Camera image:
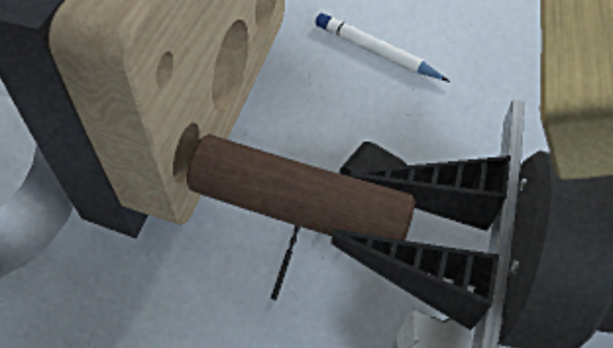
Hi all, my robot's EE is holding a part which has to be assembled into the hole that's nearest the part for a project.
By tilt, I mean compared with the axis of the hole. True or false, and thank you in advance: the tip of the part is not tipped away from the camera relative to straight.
True
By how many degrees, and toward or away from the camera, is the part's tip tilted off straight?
4 degrees, toward the camera.
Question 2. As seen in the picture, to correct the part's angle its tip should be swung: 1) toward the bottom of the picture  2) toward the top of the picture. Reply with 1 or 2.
1
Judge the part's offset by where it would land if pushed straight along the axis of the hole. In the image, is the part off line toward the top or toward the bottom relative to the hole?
Toward the bottom
